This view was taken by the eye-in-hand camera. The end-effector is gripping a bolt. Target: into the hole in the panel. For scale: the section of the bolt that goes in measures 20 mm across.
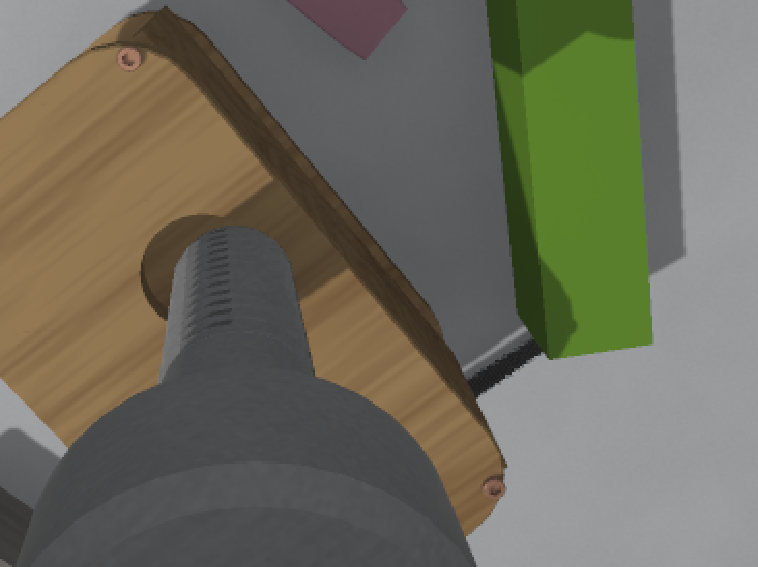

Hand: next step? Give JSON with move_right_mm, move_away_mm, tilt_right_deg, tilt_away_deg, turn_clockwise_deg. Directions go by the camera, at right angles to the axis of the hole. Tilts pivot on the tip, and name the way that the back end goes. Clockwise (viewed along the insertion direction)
{"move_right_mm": -5.0, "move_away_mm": -0.5, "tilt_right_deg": -1, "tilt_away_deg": 2, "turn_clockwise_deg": 0}
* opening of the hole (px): [203, 274]
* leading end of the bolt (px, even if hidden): [234, 280]
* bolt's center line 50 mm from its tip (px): [240, 454]
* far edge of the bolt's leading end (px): [230, 332]
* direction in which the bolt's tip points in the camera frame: [-0.05, -0.18, 0.98]
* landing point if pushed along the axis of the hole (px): [234, 279]
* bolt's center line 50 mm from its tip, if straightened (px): [228, 467]
